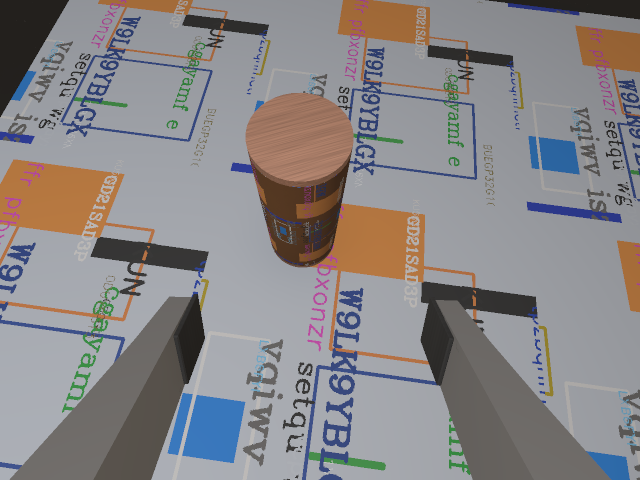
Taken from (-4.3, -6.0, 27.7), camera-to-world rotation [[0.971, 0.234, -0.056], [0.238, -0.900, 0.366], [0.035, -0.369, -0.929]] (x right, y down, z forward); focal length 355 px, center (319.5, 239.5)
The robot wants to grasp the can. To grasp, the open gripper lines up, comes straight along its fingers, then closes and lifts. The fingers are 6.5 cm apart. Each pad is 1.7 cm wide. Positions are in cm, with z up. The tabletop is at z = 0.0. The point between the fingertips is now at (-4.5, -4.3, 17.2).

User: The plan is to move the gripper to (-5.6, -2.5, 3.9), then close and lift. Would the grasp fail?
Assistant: Yes.

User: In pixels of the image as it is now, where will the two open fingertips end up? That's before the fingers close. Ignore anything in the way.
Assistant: (250, 320) and (349, 321)

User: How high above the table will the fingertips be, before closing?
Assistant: 3.9 cm

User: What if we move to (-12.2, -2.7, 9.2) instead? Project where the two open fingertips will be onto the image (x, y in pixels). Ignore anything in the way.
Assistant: (115, 276) and (238, 277)

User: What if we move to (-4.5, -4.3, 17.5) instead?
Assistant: (198, 314) and (428, 317)

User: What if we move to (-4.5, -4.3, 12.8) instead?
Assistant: (230, 334) and (390, 336)
